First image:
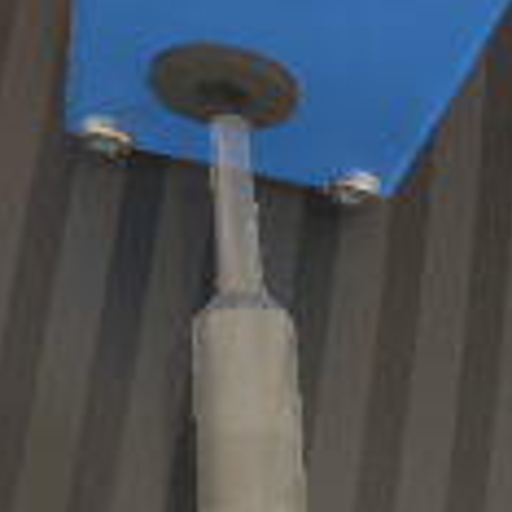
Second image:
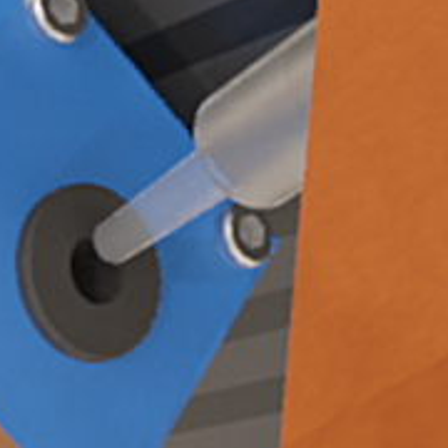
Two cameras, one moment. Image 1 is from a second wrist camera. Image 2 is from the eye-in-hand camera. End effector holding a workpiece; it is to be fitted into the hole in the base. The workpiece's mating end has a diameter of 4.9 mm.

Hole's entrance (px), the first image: [221, 96]
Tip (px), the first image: [228, 122]
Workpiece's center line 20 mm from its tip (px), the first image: [240, 296]
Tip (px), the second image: [112, 242]
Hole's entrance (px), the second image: [97, 269]
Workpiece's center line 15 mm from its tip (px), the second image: [198, 182]
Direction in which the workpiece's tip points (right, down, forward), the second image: [-0.52, 0.48, 0.71]
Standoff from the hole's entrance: 2.1 mm
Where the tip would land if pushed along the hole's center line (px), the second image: [97, 246]
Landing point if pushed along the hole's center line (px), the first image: [230, 105]
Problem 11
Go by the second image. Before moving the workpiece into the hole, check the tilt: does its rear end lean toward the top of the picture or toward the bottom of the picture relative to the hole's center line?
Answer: Up
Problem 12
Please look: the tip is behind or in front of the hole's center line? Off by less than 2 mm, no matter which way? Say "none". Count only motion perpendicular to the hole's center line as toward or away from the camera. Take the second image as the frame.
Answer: none
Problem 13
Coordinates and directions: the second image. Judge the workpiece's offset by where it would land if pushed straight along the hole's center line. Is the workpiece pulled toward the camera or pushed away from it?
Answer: pushed
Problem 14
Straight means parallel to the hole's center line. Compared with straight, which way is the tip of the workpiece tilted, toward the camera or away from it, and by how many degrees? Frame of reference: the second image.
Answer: Away from the camera, 7°
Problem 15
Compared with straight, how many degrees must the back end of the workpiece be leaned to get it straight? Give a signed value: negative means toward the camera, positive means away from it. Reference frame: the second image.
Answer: +7°
